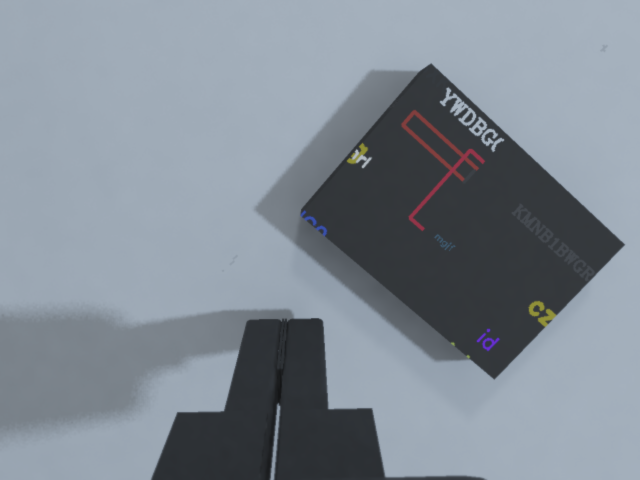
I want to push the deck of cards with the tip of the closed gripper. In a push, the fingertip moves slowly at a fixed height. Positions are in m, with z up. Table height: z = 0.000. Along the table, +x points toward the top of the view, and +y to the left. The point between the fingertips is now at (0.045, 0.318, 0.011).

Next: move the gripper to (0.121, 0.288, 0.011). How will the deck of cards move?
It slides, and turns clockwise by about 45° (seen from above).

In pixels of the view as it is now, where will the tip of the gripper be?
(372, 117)

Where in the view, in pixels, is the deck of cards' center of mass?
(457, 226)

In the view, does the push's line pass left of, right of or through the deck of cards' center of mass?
Left of it

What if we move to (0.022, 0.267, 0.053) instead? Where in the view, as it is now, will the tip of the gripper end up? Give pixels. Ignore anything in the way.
(456, 462)

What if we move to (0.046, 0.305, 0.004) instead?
(321, 326)

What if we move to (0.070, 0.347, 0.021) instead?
(194, 273)
